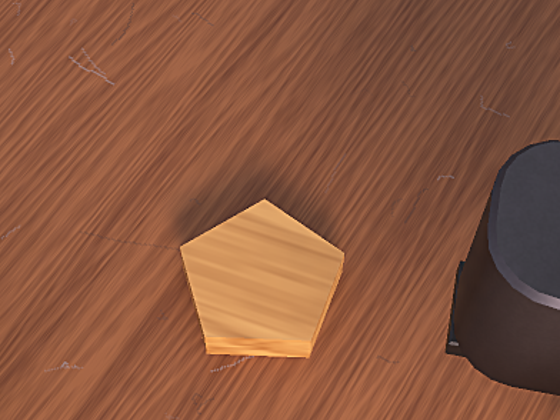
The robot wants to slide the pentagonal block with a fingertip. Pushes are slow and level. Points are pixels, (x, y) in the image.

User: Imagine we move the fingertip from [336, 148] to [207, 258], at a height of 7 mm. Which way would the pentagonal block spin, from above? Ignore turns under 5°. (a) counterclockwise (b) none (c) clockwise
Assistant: a
